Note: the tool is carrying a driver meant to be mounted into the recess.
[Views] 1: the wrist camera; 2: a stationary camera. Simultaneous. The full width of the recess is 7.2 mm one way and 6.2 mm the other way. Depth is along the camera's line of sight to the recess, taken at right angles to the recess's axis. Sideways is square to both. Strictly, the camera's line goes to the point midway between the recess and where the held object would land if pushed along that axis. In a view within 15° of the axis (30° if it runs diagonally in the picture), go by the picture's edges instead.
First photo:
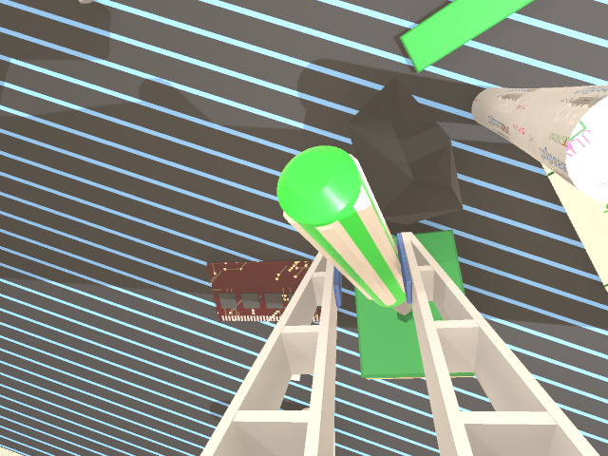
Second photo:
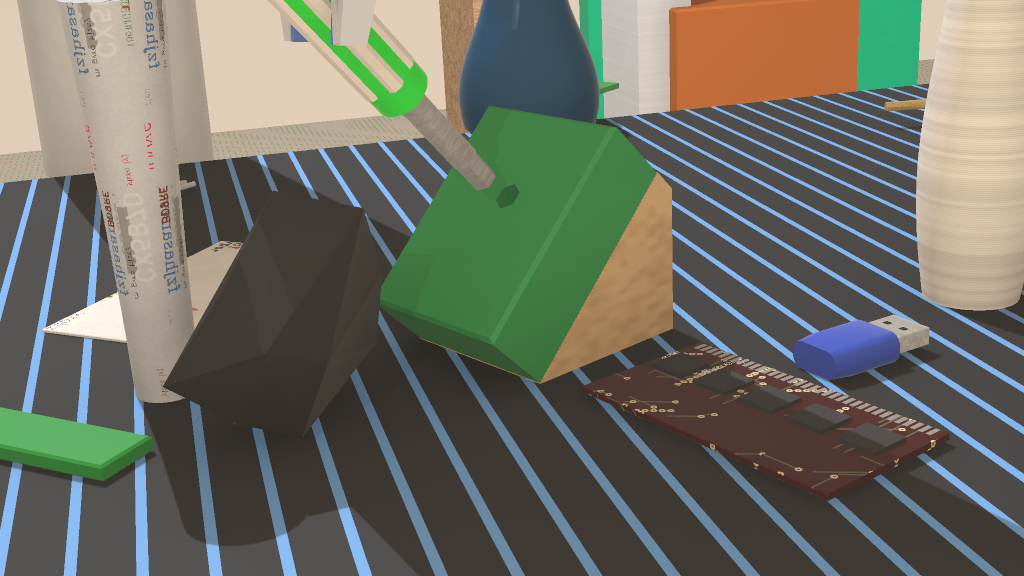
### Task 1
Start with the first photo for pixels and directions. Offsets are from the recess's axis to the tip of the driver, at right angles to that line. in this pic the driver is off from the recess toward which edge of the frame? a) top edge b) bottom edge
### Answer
a
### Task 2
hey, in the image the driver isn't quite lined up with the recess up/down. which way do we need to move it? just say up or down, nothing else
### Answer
down
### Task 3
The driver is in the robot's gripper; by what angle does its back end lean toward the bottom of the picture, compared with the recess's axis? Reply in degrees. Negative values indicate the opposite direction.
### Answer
0
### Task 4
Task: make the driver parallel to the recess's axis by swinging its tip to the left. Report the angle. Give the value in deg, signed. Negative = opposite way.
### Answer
6
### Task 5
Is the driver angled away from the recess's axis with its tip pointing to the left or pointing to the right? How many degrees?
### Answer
6 degrees right
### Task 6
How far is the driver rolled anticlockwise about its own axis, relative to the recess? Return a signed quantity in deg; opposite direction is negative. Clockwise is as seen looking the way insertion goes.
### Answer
-1
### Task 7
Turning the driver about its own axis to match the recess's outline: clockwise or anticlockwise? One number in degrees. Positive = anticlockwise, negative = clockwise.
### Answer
1
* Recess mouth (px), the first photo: (404, 314)
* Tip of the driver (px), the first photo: (403, 307)
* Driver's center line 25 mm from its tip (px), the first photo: (394, 294)
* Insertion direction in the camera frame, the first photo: [0.26, 0.38, 0.89]
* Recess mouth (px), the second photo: (507, 196)
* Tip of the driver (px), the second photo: (484, 180)
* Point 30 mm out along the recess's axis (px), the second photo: (435, 127)
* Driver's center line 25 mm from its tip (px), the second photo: (431, 122)
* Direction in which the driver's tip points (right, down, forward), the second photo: [0.48, 0.46, 0.75]
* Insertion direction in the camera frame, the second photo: [0.55, 0.49, 0.68]
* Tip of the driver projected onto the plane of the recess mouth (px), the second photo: (505, 200)
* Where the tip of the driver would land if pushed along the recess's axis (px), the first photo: (404, 311)
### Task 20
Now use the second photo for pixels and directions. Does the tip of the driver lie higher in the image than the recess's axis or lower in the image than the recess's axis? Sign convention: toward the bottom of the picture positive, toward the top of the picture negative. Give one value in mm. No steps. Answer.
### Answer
1.0
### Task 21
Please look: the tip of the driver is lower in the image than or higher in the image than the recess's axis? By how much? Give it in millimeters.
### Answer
1.0 mm lower
